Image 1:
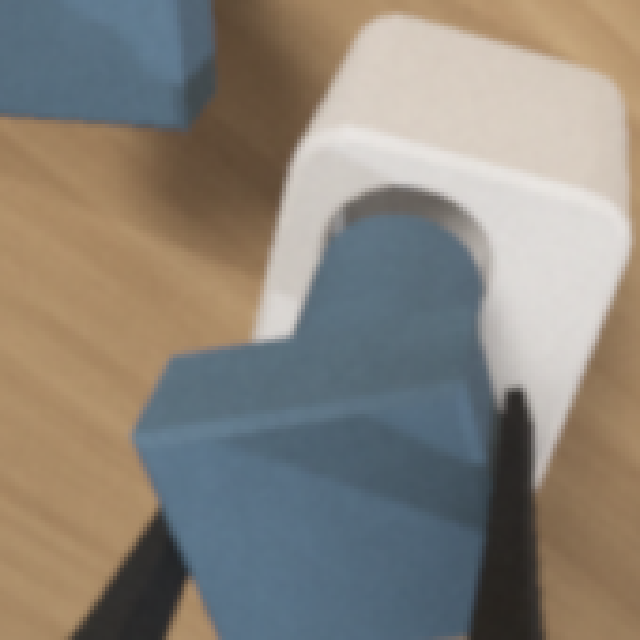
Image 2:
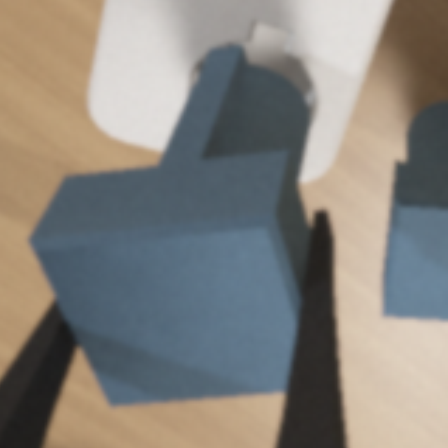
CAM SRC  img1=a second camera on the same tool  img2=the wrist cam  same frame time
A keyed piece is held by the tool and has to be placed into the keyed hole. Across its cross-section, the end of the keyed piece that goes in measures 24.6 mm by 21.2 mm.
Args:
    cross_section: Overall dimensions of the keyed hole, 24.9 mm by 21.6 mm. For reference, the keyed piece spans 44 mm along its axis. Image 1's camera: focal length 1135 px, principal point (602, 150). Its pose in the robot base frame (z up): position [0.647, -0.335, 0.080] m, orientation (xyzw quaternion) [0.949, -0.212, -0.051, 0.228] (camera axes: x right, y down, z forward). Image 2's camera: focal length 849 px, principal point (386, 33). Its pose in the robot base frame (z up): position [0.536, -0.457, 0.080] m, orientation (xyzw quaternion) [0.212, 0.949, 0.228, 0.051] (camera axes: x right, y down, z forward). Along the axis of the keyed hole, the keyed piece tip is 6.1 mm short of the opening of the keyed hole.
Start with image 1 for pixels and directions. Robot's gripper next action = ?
Tilt the keyed piece's rear end 3° farther from the camera, pivoting on its leading end. Roll it 27° clockwise, as seen from its rear end. Then slide it straight in.
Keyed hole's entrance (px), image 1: (406, 261)
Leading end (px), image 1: (399, 287)
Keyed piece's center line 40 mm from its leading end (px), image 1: (346, 511)
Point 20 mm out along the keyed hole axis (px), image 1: (380, 355)
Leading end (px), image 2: (248, 117)
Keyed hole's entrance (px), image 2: (252, 98)
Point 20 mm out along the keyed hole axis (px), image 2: (234, 166)
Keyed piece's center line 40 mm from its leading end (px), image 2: (191, 298)
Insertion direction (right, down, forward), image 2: [0.00, -0.45, 0.89]
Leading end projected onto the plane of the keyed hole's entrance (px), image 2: (253, 98)
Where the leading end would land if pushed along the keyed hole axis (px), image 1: (406, 261)

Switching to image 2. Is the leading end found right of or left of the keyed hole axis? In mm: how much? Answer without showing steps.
0 mm
